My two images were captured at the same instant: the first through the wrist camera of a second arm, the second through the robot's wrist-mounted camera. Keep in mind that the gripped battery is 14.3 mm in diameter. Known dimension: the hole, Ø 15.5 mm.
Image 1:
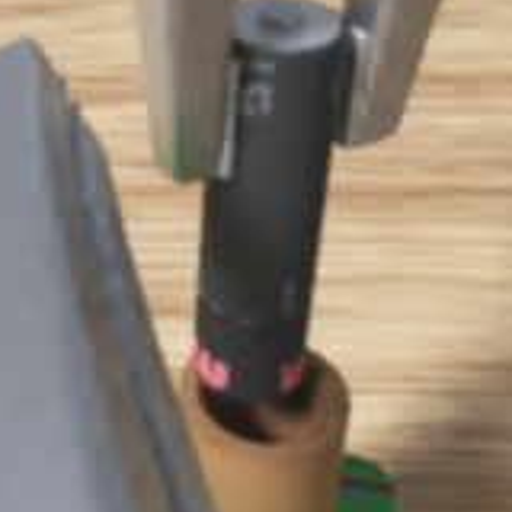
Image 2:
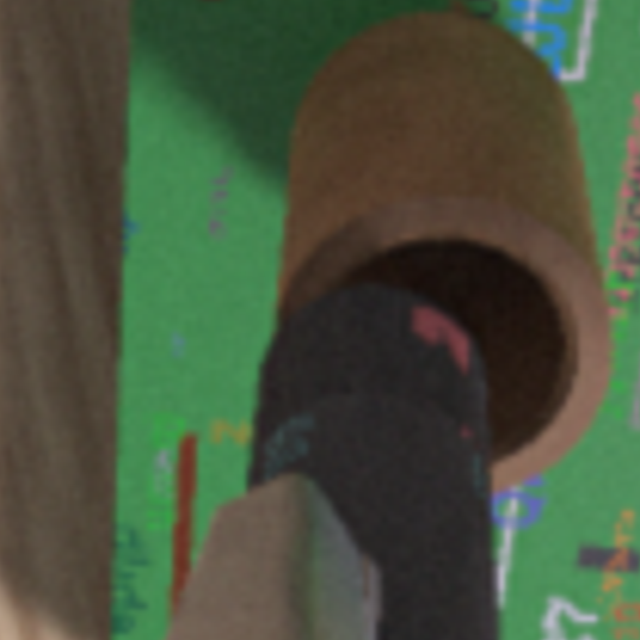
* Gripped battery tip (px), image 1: [247, 364]
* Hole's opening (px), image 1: [264, 392]
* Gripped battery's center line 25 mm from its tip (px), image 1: [262, 208]
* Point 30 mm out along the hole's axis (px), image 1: [285, 199]
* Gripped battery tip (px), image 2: [370, 387]
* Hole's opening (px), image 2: [442, 356]
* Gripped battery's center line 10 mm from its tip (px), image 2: [369, 467]
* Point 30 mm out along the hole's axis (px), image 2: [452, 628]
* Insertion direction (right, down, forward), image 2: [0.00, -0.58, 0.81]
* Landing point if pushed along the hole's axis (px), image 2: [370, 386]
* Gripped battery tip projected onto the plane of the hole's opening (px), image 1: [247, 365]

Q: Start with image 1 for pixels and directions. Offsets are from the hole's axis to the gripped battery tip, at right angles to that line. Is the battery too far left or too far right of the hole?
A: left

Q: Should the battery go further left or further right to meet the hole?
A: right

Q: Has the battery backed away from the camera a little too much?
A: Yes

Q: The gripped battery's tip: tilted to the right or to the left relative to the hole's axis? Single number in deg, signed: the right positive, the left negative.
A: 0

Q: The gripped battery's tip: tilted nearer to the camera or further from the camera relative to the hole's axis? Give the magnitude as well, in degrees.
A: 0°
